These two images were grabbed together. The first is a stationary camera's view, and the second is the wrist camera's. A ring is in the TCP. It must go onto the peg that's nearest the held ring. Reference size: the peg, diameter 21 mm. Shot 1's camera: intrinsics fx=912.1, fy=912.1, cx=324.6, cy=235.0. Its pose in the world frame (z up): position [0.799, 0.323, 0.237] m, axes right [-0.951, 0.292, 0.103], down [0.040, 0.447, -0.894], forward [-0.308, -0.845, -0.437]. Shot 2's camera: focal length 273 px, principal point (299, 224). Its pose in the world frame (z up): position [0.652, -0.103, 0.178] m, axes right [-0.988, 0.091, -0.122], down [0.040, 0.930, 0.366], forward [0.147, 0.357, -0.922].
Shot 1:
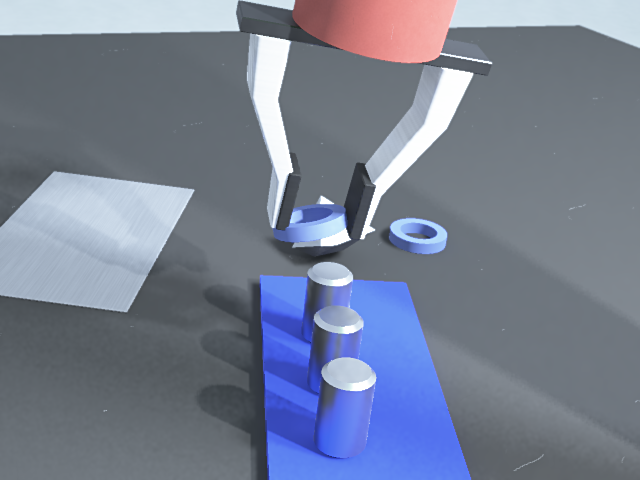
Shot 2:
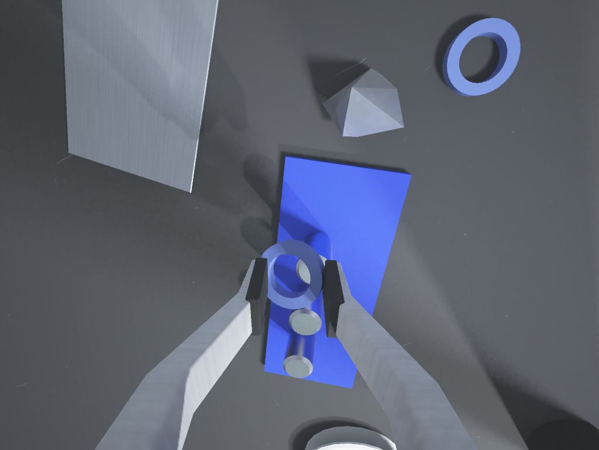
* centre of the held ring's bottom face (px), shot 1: (310, 229)
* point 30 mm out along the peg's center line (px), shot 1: (338, 211)
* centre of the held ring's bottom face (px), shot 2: (293, 271)

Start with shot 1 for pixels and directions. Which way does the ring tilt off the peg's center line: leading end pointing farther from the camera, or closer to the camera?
closer
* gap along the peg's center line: 16.4 mm
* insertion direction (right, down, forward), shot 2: [0.12, -0.37, 0.92]
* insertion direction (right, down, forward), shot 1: [-0.10, 0.89, 0.44]
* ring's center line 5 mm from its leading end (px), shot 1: (309, 219)
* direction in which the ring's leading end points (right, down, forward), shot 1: [0.15, 0.94, 0.30]
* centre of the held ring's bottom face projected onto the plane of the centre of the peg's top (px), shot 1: (307, 261)
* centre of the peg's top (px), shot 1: (330, 270)

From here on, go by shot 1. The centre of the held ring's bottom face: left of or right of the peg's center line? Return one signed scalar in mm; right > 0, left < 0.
-11.2
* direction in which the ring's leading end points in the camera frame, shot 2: [0.33, -0.16, 0.93]

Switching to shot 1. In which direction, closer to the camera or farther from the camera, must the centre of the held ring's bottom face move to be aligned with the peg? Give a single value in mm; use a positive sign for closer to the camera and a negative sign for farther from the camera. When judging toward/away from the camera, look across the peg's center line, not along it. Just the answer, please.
6.5
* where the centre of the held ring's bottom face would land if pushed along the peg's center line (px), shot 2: (297, 256)
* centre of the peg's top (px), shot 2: (313, 271)
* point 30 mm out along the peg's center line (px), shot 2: (308, 304)

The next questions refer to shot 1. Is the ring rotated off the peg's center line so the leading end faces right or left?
right

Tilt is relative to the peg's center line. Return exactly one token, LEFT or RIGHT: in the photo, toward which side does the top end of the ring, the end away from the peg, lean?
LEFT
